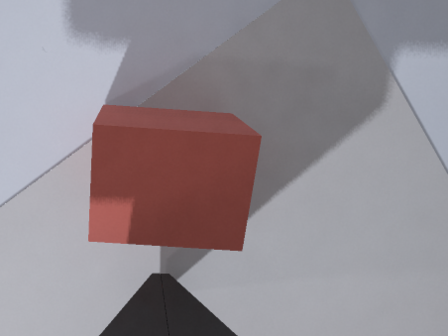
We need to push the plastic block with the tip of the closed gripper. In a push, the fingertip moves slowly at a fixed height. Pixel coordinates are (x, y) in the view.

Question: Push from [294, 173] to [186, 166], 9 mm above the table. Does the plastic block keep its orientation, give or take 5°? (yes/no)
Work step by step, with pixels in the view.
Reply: In the view, it goes mostly left.
The center of mass is at [166, 171]. Projected to the push's height, it's at [165, 165].
The push's line passes through the center of mass.
Pushing left, through the center of mass, slides it with almost no turn.
Answer: yes
